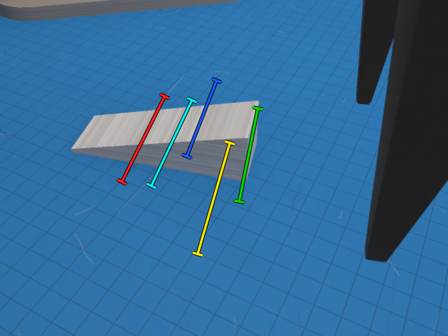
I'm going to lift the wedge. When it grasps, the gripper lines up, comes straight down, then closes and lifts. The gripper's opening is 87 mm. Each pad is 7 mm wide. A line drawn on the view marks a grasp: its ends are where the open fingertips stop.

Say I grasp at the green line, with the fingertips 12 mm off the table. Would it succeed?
Yes.
